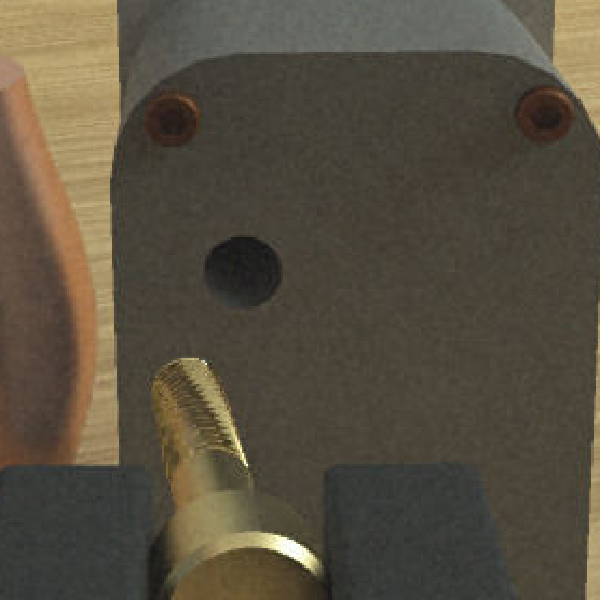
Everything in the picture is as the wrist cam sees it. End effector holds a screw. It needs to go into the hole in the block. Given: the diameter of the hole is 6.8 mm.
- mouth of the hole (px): (242, 272)
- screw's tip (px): (186, 390)
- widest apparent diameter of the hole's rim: 78 px
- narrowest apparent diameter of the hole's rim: 72 px
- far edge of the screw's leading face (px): (186, 423)
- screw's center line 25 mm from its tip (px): (228, 554)
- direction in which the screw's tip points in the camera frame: [-0.12, -0.13, 0.98]
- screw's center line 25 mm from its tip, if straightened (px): (176, 586)
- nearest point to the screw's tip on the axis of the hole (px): (243, 318)
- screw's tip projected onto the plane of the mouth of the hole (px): (188, 340)
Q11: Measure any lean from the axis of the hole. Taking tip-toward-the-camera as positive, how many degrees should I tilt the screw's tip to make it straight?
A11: 5 degrees
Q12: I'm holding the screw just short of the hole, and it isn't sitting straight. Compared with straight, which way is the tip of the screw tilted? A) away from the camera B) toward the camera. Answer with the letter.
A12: A
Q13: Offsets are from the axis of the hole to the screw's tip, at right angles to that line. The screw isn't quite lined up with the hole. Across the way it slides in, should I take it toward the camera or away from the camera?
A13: toward
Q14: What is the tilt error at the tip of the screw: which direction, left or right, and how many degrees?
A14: Left, 8°
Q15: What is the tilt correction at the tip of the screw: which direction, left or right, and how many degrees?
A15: Right, 8°
